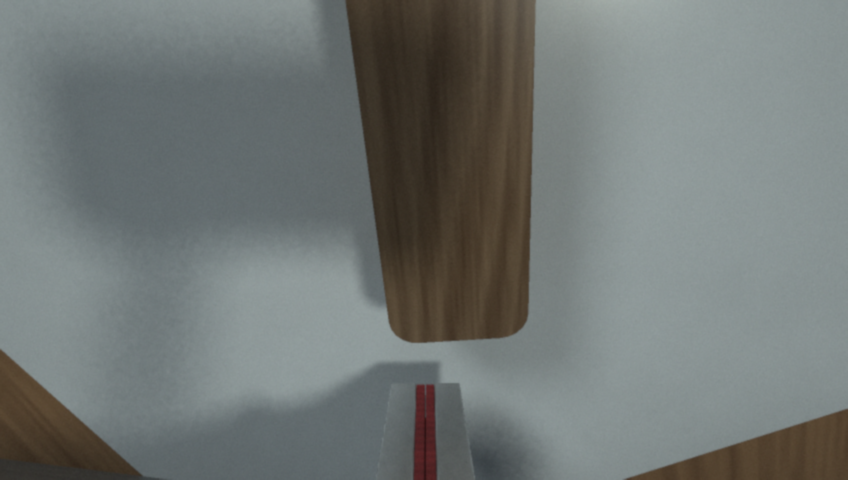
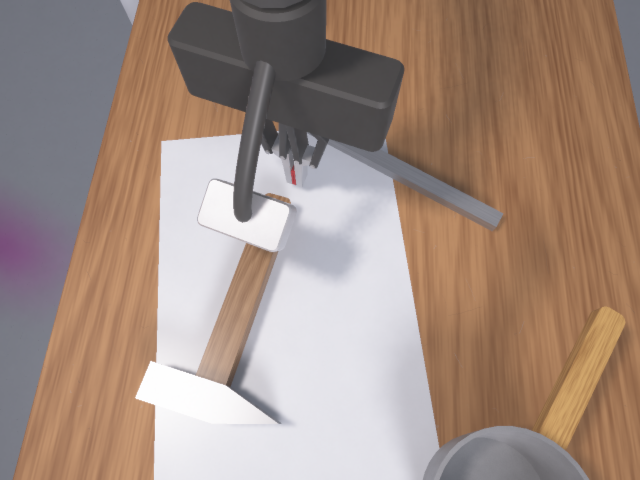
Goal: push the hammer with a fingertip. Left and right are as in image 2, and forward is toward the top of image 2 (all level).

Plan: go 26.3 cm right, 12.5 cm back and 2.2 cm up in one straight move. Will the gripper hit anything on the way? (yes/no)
no
